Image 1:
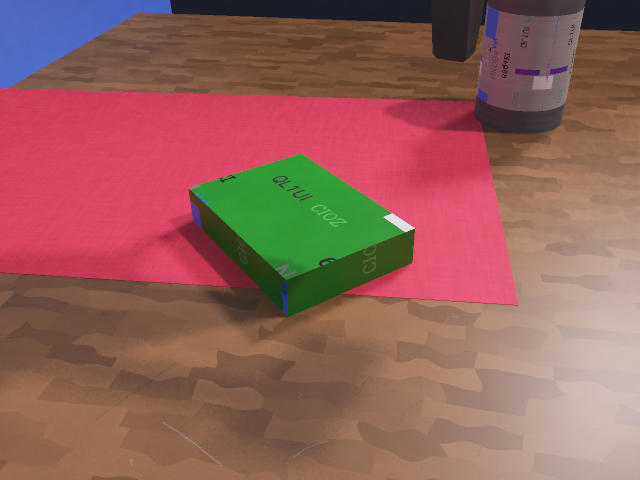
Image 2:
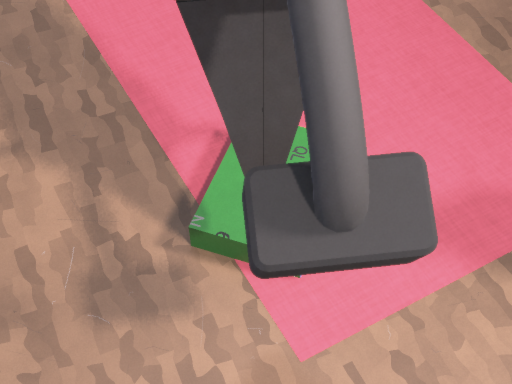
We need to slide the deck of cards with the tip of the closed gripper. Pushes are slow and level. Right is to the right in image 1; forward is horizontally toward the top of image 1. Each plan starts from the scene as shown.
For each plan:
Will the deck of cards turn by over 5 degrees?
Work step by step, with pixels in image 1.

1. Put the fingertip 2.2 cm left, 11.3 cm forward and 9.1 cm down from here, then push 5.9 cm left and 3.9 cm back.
Center of mass: [295, 223]
Path: [363, 157] to [250, 193]
Looking along the push, its line passes 3.3 cm right of the center of mass.
Pushing on the right turns it counterclockwise.
Answer: Yes

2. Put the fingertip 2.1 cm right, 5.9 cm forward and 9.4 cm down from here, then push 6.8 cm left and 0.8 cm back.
Center of mass: [295, 223]
Path: [457, 208] to [317, 219]
Looking along the push, its line passes 0.1 cm right of the center of mass.
That leaves almost no lever to turn it.
Answer: No

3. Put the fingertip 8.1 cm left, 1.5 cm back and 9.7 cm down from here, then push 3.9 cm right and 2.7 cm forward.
Center of mass: [295, 223]
Path: [233, 314] to [330, 273]
Looking along the push, its line passes 4.0 cm right of the center of mass.
Pushing on the right turns it counterclockwise.
Answer: Yes

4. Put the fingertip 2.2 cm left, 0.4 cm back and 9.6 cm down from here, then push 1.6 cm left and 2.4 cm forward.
Center of mass: [295, 223]
Path: [378, 293] to [337, 260]
The line of the push goes through the center of mass.
That leaves almost no lever to turn it.
Answer: No

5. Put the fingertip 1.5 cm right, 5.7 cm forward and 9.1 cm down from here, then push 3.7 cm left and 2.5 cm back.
Center of mass: [295, 223]
Path: [446, 207] to [373, 236]
Looking along the push, its line passes 3.4 cm left of the center of mass.
Pushing on the left turns it clockwise.
Answer: Yes

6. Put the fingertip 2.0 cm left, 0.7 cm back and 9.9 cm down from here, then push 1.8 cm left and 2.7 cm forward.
Center of mass: [295, 223]
Path: [383, 304] to [337, 266]
The line of the push goes through the center of mass.
That leaves almost no lever to turn it.
Answer: No

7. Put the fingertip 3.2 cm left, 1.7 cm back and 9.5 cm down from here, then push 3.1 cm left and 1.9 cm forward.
Center of mass: [295, 223]
Path: [355, 312] to [278, 283]
Looking along the push, its line passes 4.2 cm left of the center of mass.
Pushing on the left turns it clockwise.
Answer: Yes

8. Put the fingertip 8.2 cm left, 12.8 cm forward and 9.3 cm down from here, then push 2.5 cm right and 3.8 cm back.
Center of mass: [295, 223]
Path: [258, 150] to [300, 180]
Looking along the push, its line passes 2.4 cm left of the center of mass.
Pushing on the left turns it clockwise.
Answer: Yes
